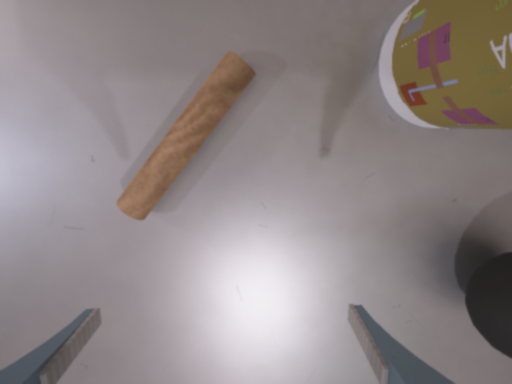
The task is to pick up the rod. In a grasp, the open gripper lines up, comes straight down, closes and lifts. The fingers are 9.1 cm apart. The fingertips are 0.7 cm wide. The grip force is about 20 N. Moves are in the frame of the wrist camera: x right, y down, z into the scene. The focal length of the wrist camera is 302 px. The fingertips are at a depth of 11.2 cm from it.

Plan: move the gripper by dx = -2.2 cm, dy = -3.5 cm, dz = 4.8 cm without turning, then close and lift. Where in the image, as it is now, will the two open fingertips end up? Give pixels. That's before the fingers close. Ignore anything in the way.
(105, 212) and (278, 210)

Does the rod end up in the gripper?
No.

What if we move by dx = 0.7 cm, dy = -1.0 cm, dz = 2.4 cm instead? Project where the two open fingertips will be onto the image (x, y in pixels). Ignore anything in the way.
(144, 270) and (346, 268)
